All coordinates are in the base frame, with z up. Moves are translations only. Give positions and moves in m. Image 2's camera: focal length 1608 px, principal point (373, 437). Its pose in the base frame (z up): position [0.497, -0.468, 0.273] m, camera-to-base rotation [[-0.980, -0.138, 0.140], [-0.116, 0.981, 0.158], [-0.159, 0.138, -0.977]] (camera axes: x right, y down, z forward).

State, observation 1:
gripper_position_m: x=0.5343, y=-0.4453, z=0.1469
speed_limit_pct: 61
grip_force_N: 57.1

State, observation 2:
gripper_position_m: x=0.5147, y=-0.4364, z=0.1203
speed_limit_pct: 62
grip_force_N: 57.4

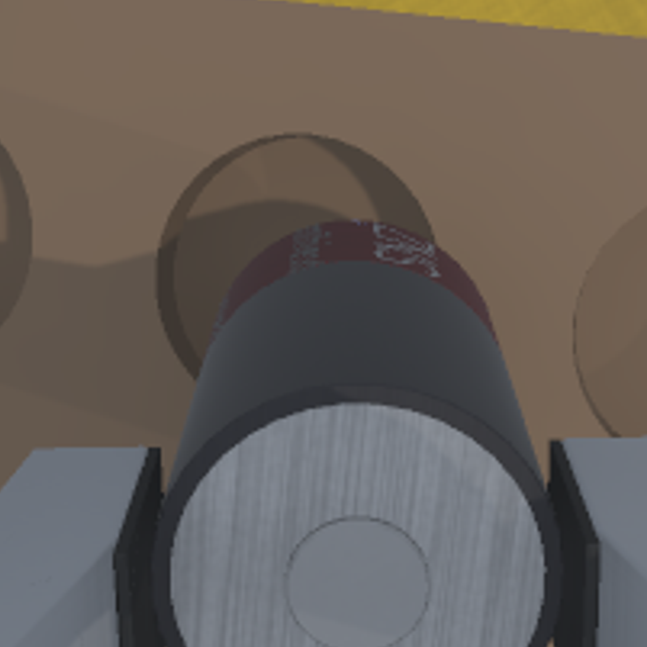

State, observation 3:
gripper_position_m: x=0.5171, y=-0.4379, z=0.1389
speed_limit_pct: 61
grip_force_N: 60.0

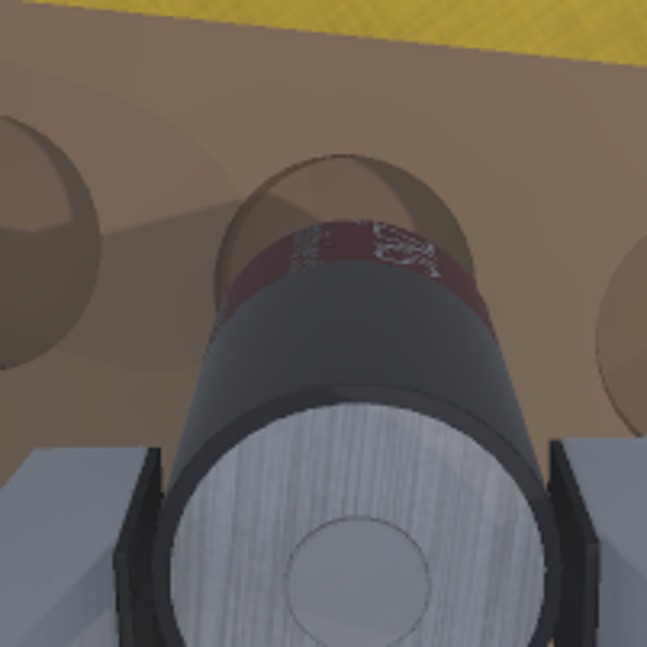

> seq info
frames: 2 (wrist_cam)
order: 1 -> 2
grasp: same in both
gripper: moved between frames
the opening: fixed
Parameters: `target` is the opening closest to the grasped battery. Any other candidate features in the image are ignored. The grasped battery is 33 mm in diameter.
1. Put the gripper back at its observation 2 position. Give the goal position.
x=0.5147, y=-0.4364, z=0.1203
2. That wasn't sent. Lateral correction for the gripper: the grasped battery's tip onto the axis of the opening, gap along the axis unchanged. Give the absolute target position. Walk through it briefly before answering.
Now at x=0.5171, y=-0.4379, z=0.1389
Move by x=0.0061, y=-0.0063, z=0.0000
x: 0.5171 + 0.0061 = 0.5232
y: -0.4379 - 0.0063 = -0.4442
z: 0.1389 + 0.0000 = 0.1389
So: x=0.5232, y=-0.4442, z=0.1389
